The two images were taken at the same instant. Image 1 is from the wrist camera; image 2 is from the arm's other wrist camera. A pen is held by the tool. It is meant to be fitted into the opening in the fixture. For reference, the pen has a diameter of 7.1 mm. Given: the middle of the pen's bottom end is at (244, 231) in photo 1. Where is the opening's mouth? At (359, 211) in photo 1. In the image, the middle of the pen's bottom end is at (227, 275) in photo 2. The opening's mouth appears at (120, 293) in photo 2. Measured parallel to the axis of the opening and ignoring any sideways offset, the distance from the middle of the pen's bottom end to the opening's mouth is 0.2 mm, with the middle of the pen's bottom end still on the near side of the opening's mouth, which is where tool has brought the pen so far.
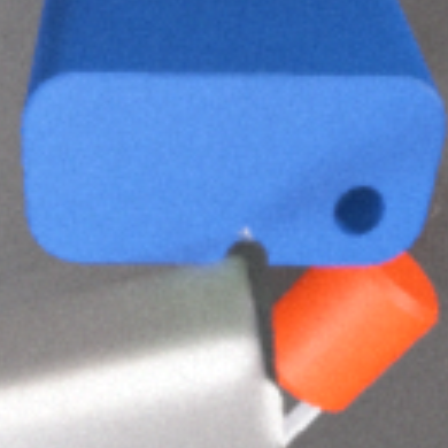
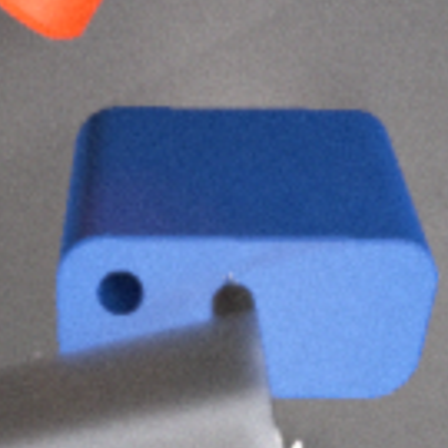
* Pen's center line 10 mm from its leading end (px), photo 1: (245, 262)
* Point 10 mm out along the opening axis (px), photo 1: (367, 243)
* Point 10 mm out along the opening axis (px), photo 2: (118, 324)
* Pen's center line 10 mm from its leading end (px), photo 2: (232, 306)
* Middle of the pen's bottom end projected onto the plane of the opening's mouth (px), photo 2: (227, 275)
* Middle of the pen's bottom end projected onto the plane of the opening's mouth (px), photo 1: (244, 230)
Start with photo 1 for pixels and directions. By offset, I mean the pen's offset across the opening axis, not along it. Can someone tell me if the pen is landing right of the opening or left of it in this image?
It's landing left of it.
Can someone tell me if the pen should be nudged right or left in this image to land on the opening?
It should be nudged right.
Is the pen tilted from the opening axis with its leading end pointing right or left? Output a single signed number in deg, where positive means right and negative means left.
2
